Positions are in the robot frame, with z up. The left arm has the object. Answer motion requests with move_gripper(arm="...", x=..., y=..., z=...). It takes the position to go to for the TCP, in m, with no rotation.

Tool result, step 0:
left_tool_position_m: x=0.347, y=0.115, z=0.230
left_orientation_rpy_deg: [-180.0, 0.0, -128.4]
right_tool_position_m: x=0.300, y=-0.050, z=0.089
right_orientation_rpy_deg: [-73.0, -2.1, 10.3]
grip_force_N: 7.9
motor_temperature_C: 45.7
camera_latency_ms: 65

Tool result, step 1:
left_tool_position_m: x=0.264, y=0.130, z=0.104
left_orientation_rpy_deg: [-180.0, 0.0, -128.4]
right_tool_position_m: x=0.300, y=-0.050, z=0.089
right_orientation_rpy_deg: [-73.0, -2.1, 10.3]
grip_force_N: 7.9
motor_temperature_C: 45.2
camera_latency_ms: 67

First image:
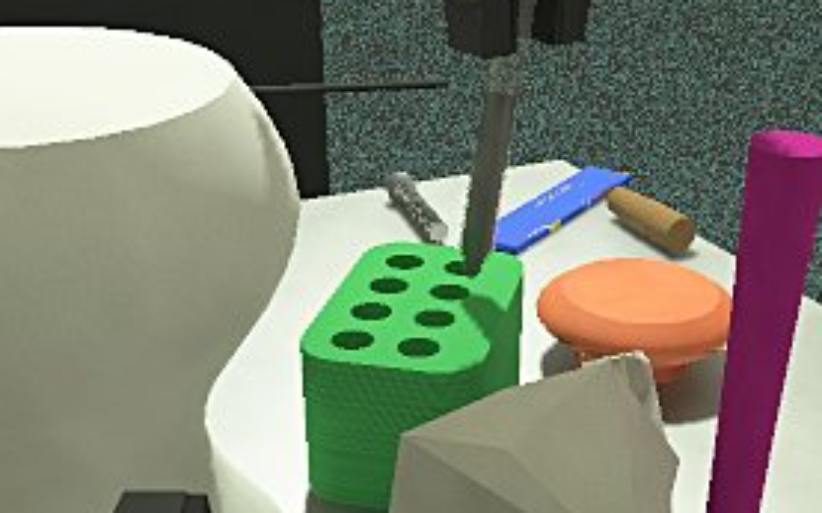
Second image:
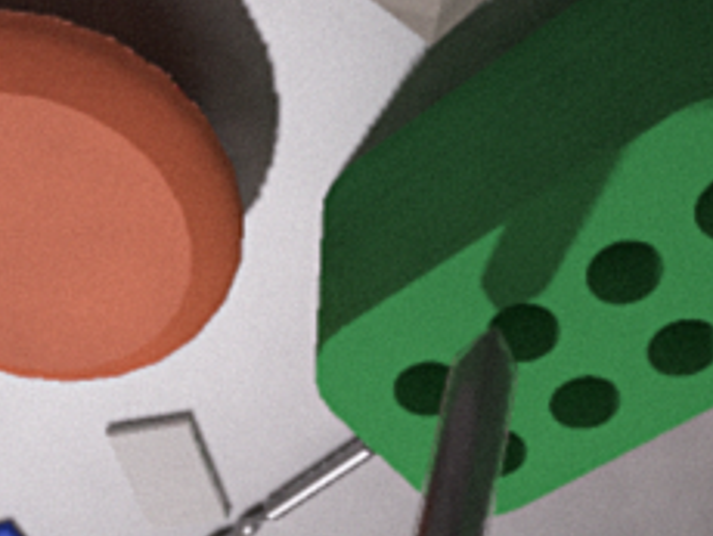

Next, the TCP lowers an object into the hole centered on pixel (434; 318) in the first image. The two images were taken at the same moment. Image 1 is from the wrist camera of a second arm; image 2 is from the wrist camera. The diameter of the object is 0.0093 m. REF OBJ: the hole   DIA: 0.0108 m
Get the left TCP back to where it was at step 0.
move_gripper(arm="left", x=0.347, y=0.115, z=0.230)
